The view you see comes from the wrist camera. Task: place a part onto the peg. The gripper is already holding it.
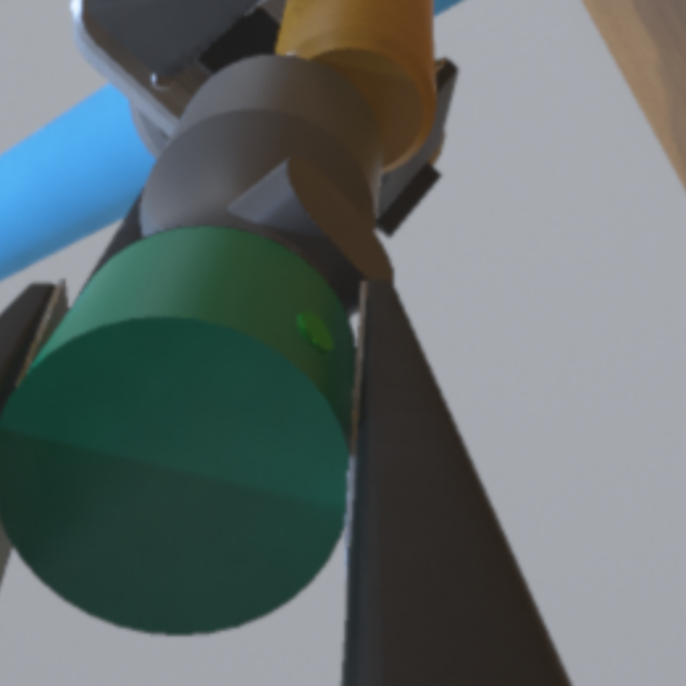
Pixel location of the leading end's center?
(280, 152)
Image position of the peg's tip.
(350, 112)
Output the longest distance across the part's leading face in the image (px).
206 px
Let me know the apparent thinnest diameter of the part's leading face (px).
191 px
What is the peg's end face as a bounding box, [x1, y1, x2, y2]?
[278, 48, 422, 174]
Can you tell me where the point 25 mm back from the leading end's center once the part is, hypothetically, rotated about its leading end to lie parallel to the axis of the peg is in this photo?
(262, 252)
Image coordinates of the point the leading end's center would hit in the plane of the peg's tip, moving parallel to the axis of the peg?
(282, 142)
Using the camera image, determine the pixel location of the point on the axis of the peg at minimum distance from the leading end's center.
(349, 121)
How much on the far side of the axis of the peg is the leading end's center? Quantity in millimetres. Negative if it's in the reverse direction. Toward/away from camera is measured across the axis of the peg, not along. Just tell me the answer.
7
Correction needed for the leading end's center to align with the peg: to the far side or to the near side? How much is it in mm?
near side, 7 mm
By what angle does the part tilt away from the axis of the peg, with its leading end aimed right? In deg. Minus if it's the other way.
3
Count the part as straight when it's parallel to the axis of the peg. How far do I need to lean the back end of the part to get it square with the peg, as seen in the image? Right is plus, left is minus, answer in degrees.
3°
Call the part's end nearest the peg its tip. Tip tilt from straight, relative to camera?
9° away from the camera.
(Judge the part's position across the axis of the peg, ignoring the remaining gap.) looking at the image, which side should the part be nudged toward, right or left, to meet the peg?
right
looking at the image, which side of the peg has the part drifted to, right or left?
left
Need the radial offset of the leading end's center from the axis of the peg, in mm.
12 mm
